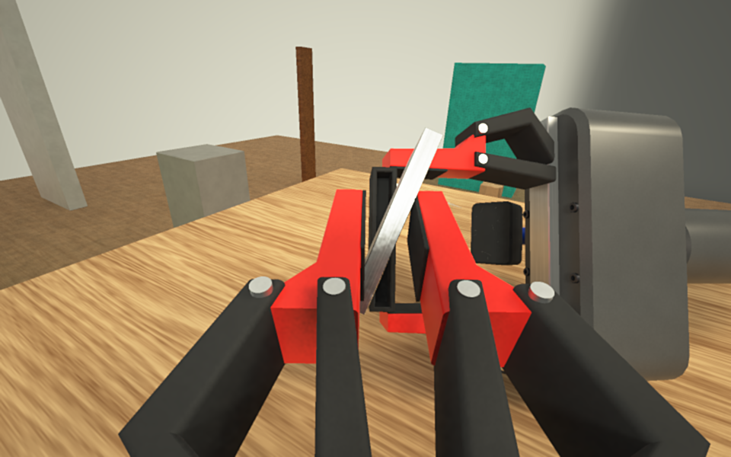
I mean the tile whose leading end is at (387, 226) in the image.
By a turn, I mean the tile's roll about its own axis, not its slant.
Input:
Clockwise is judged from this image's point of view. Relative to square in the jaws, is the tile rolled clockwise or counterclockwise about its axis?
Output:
Clockwise
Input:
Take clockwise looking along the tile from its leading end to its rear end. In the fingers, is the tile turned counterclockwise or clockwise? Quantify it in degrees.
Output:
Counterclockwise, 23°
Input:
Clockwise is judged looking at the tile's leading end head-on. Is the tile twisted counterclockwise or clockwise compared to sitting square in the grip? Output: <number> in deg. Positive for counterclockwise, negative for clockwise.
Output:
23
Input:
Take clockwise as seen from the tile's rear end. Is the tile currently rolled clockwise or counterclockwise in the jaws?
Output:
Clockwise
